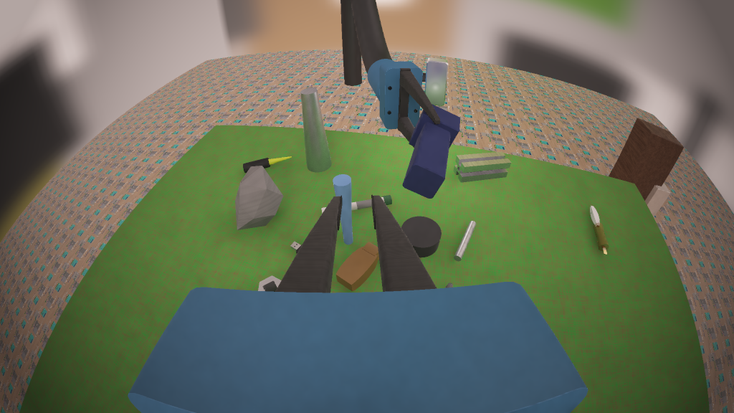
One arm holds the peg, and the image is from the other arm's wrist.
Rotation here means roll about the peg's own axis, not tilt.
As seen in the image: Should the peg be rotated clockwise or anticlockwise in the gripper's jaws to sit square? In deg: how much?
17 deg anticlockwise
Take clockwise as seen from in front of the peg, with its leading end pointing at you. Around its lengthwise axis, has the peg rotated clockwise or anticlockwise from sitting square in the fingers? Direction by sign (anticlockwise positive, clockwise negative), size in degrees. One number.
-17
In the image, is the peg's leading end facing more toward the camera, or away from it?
toward
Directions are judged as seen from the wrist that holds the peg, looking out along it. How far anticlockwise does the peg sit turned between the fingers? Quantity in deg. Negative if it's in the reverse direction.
17
